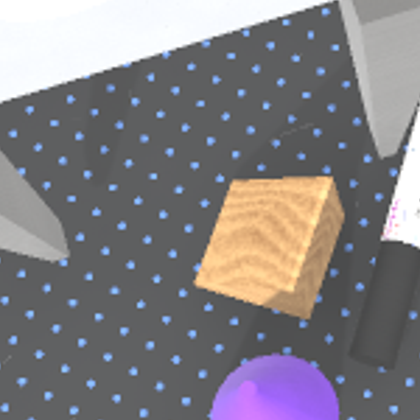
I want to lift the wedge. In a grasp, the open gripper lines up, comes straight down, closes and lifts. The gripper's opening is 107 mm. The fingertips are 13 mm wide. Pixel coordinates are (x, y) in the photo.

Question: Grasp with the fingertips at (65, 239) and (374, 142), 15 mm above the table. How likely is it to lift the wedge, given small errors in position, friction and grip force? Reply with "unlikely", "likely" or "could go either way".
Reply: unlikely
